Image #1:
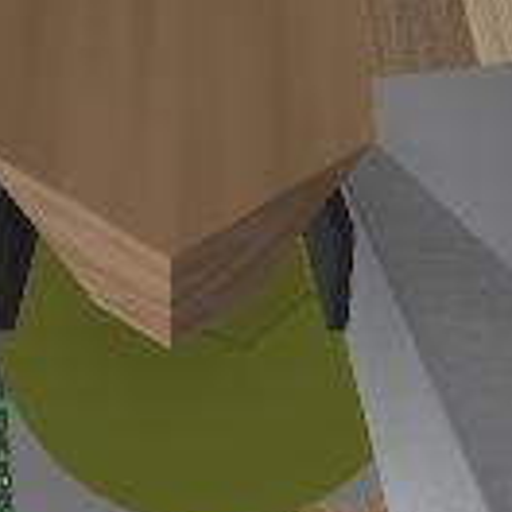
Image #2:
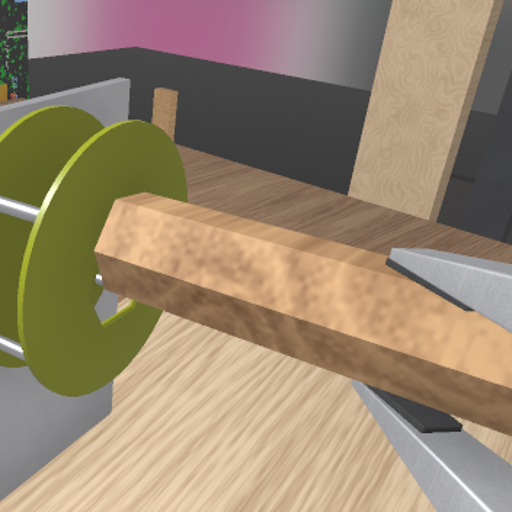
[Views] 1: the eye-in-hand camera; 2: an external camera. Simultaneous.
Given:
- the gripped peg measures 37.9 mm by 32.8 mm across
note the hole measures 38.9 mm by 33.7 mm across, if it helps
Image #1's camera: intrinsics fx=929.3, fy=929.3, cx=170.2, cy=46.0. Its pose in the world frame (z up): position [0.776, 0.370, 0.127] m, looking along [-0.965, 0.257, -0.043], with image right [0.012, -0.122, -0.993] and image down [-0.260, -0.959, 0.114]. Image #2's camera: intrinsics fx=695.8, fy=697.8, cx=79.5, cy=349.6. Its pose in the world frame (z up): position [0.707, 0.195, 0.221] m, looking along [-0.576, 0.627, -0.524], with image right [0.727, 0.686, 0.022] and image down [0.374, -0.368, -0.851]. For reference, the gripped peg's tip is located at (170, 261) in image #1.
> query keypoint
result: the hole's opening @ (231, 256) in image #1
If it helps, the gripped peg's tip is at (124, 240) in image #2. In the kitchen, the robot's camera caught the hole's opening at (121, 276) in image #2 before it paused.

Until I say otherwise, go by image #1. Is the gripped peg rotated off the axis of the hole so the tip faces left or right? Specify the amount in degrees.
0°

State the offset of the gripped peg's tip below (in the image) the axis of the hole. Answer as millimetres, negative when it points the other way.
1.1

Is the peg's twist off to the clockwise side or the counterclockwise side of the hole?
clockwise

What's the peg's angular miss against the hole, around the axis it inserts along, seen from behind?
7 degrees clockwise

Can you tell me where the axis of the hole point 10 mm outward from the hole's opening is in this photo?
(234, 250)

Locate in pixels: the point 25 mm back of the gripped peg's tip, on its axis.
(170, 245)

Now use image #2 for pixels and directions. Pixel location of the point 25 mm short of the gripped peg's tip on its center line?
(185, 259)

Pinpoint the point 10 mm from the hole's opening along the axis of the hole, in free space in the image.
(144, 284)

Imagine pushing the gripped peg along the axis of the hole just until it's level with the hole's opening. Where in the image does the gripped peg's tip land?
(124, 240)

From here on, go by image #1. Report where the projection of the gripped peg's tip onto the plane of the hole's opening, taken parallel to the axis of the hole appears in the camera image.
(170, 261)
